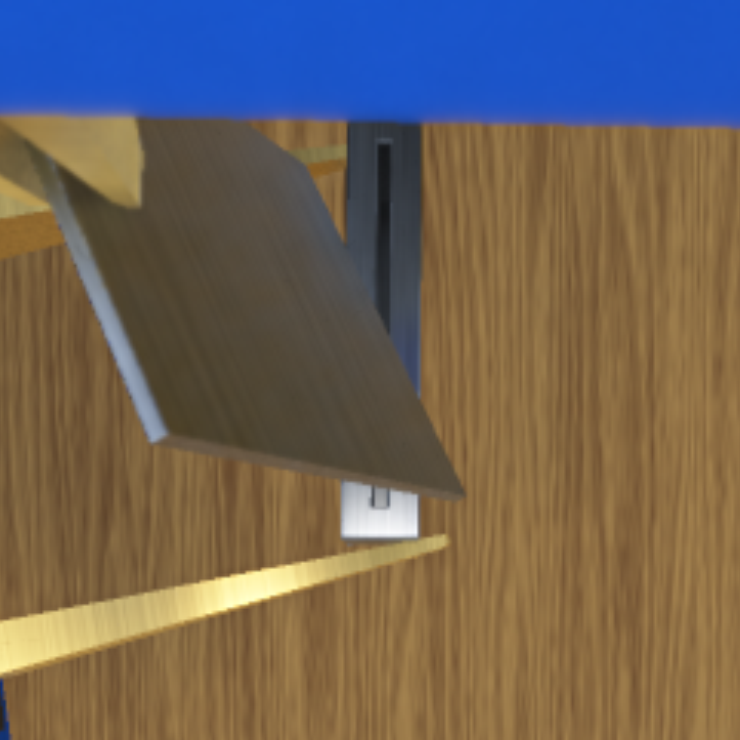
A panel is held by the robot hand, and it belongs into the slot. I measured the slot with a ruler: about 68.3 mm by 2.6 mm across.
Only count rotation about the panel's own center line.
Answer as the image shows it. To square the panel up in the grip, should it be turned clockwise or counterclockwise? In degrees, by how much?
clockwise, 27°
